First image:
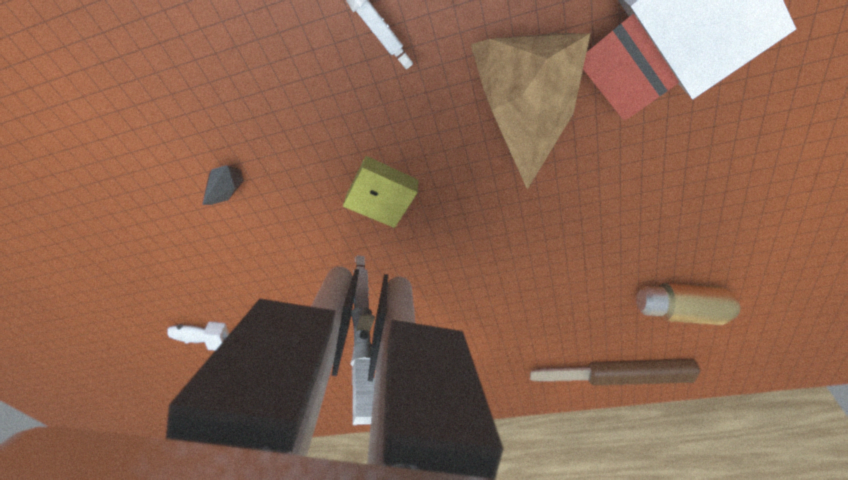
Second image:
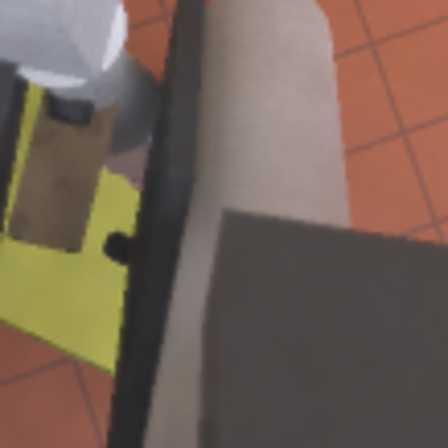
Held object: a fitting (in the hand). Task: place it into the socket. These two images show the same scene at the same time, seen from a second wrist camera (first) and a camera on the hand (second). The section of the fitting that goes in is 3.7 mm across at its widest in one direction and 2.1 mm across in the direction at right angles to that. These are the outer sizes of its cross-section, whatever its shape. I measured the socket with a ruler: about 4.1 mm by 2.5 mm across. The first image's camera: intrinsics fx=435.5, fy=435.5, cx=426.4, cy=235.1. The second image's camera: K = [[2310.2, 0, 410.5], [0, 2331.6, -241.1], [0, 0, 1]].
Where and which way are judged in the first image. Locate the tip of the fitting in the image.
(360, 257)

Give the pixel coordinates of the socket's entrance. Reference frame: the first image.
(374, 193)

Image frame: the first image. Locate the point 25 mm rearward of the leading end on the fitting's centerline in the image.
(361, 306)

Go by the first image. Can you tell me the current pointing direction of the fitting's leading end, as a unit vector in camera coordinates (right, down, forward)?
[-0.12, -0.73, 0.68]

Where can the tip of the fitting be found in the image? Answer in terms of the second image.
(151, 180)

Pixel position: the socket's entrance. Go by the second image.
(125, 249)

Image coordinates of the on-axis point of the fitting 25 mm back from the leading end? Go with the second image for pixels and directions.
(110, 111)

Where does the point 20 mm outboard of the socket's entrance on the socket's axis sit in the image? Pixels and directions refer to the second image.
(133, 230)

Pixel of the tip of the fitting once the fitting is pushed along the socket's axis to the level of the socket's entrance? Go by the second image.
(130, 230)

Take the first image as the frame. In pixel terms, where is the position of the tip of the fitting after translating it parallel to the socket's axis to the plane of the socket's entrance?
(373, 196)

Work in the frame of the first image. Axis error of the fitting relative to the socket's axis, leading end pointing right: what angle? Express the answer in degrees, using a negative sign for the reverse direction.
-10.2

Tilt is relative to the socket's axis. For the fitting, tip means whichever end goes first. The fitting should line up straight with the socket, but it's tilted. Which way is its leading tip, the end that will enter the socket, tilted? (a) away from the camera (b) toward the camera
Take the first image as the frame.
b

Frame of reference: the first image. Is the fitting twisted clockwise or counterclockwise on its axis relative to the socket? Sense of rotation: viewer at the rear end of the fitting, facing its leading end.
Counterclockwise

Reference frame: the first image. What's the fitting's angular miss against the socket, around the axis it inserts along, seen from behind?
12.1 degrees counterclockwise

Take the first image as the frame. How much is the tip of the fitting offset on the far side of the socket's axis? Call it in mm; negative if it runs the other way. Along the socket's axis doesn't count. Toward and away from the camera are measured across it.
2.0

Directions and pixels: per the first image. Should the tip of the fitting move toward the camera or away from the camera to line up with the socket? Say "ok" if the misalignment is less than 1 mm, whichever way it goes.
Toward

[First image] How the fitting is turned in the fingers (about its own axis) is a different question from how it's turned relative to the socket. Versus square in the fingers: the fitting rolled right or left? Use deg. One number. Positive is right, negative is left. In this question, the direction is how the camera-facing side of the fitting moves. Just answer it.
4.2
